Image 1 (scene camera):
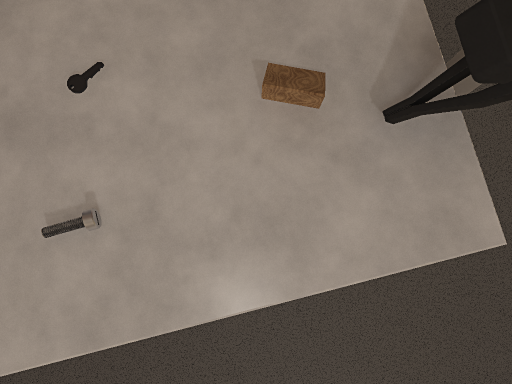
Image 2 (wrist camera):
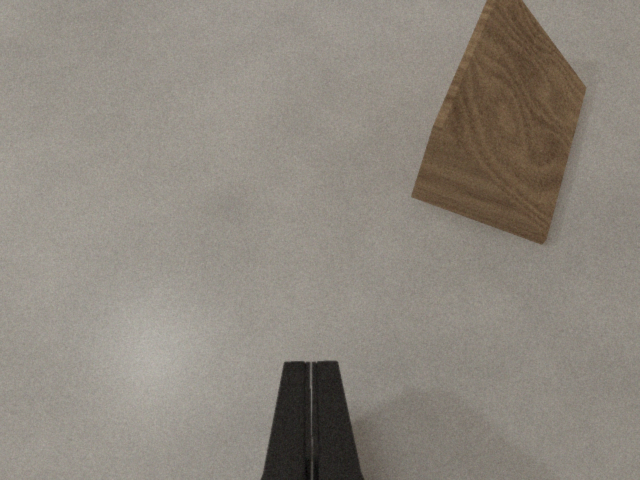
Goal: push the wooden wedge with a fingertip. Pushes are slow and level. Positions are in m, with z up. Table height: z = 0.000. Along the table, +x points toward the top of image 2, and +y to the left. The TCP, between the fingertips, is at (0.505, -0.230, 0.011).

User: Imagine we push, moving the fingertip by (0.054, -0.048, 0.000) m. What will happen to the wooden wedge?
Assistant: It slides, and turns counterclockwise by about 10° (seen from above).
